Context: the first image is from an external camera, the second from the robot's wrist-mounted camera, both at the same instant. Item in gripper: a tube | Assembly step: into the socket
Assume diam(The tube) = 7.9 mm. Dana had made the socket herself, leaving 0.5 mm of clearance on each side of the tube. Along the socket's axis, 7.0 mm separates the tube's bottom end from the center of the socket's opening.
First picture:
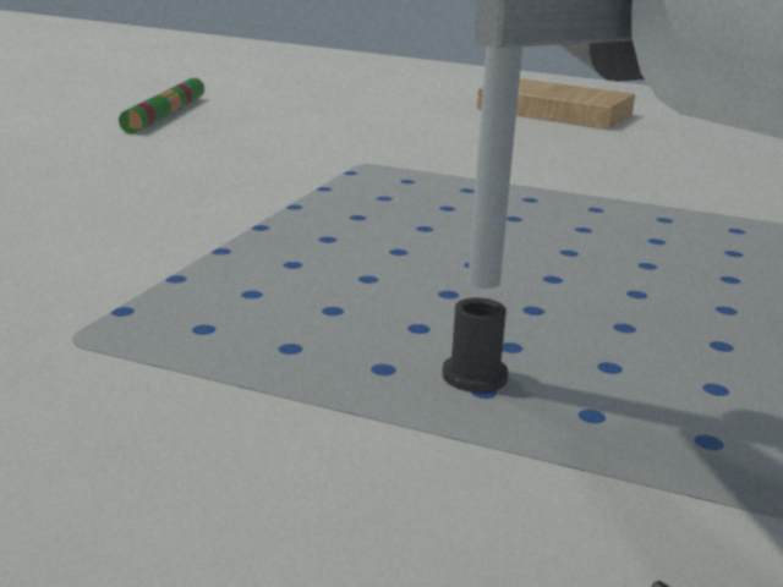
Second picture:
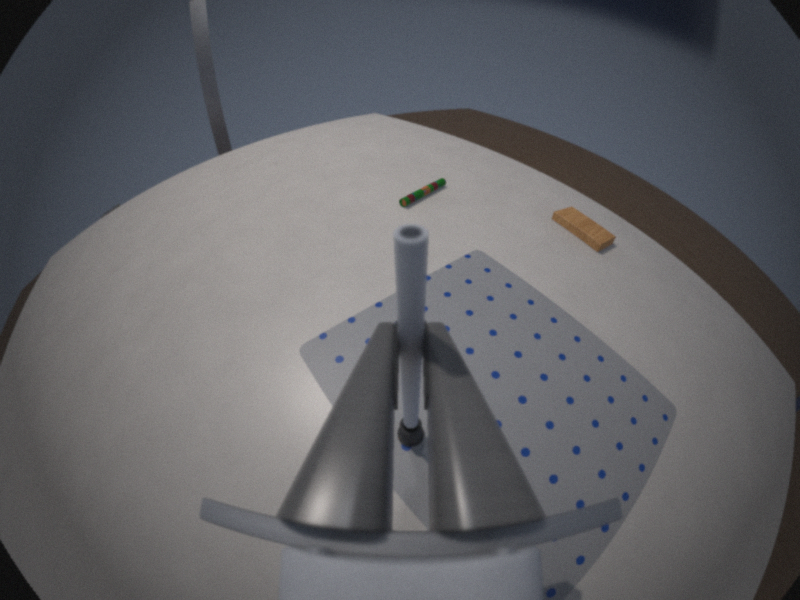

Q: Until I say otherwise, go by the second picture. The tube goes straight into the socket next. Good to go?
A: Yes. It's lined up and straight, so push it straight in.
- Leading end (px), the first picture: (484, 282)
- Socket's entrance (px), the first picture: (480, 307)
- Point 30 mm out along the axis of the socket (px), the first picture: (490, 190)
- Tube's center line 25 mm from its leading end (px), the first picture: (492, 182)
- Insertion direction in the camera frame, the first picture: [-0.04, 0.92, 0.40]
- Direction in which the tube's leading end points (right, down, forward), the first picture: [-0.04, 0.92, 0.40]
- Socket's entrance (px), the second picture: (410, 424)
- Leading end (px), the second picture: (410, 421)
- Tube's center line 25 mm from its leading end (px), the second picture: (410, 403)
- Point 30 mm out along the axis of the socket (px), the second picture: (410, 404)
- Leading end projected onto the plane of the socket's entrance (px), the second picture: (410, 425)
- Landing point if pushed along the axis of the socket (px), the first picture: (481, 308)
